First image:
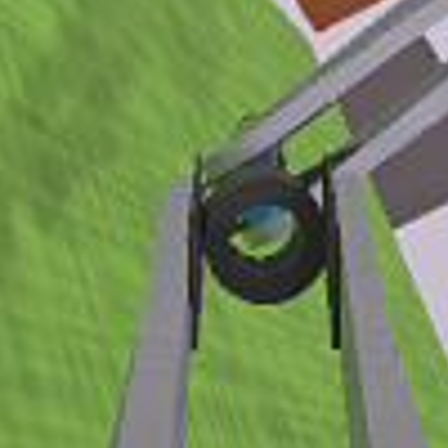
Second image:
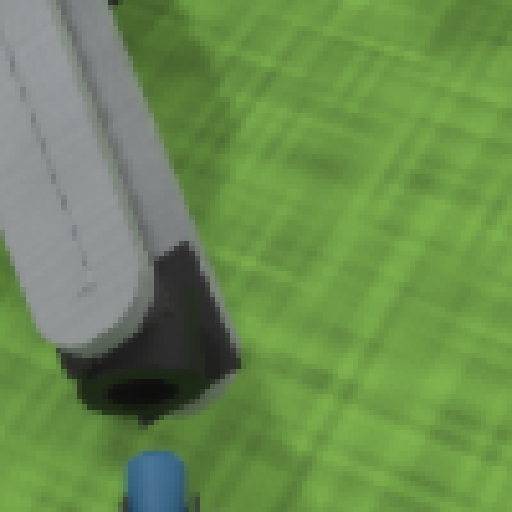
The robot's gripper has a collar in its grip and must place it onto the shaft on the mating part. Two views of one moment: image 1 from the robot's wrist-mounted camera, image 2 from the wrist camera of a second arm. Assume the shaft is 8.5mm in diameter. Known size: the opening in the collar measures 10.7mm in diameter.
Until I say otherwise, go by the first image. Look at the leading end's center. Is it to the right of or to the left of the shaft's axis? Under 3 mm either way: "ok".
ok
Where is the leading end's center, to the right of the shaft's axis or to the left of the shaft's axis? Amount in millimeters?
0 mm
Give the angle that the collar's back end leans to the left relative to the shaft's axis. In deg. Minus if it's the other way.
-4
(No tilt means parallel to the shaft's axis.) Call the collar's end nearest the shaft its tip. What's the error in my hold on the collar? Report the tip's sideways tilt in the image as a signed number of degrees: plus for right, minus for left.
-4°
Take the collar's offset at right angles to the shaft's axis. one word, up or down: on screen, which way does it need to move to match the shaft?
up
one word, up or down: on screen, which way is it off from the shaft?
down
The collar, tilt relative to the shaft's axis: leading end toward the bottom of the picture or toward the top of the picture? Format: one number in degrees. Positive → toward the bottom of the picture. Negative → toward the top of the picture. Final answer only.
0
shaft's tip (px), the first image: [257, 201]
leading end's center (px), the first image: [259, 223]
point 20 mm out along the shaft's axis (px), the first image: [257, 223]
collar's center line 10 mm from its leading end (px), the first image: [264, 235]
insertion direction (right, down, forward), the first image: [-0.01, 0.02, 1.00]
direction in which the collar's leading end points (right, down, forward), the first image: [-0.09, 0.02, 1.00]
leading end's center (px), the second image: [141, 392]
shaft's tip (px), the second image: [155, 458]
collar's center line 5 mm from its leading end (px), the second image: [139, 361]
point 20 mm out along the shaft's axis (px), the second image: [151, 333]
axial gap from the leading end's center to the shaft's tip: 11 mm
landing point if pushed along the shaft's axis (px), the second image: [144, 461]
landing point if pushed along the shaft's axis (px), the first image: [259, 211]
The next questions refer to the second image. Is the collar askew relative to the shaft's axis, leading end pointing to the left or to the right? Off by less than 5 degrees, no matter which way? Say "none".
none
